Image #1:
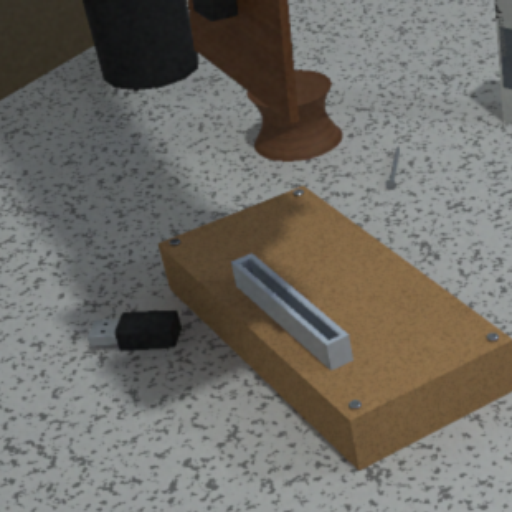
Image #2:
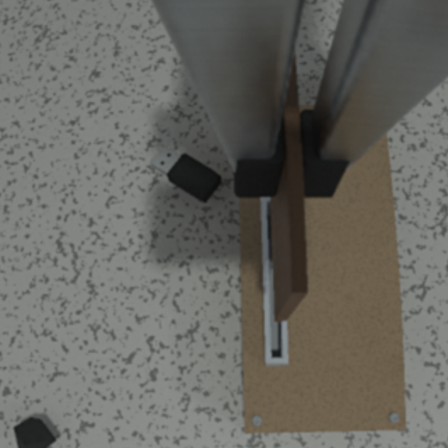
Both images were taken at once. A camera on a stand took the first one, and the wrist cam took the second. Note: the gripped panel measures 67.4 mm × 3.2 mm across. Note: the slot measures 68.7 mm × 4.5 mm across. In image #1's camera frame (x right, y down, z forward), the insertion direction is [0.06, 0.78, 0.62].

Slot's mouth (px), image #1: (287, 296)
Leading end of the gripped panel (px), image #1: (244, 84)
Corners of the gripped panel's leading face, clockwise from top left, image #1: (194, 50), (202, 48), (299, 121), (290, 124)
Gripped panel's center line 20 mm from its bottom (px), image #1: (237, 27)
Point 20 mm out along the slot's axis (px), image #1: (278, 251)
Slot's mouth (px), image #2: (274, 276)
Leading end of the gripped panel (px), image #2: (276, 205)
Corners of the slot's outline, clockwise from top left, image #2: (266, 200), (276, 200), (282, 357), (271, 357)
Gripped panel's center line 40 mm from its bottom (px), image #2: (288, 152)
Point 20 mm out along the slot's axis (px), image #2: (274, 264)
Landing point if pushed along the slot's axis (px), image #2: (274, 276)
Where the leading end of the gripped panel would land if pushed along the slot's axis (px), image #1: (287, 296)

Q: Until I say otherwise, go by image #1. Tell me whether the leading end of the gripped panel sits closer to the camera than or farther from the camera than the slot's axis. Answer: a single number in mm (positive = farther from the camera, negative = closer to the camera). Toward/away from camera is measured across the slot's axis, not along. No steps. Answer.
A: 0.2

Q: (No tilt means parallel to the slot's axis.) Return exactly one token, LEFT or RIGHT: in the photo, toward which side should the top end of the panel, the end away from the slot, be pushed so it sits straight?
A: LEFT

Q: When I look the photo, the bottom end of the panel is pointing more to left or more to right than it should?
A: left

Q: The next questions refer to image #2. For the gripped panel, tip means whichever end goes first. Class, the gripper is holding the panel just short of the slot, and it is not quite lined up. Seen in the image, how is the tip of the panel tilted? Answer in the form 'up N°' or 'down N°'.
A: up 3°

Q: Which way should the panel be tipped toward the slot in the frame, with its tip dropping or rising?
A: dropping

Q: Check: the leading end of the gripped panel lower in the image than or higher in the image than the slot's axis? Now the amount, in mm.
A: Higher, 0.2 mm
